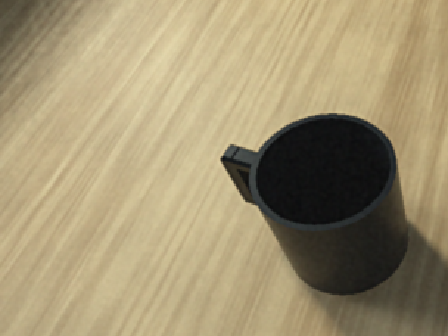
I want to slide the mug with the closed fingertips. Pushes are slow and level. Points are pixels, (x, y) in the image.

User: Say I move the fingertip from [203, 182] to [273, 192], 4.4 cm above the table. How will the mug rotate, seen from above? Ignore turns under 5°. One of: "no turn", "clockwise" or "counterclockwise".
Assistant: no turn
